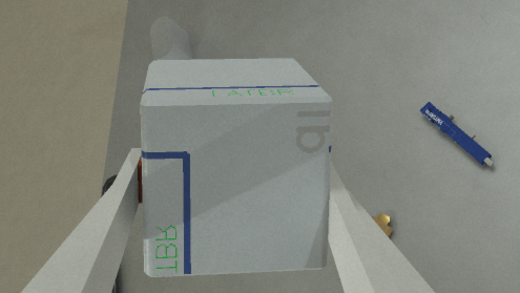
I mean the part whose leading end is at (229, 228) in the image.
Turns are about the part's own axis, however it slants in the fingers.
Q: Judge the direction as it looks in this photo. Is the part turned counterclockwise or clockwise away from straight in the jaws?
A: Counterclockwise
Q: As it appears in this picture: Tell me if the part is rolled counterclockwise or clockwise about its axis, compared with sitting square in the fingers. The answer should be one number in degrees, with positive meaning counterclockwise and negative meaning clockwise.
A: 5
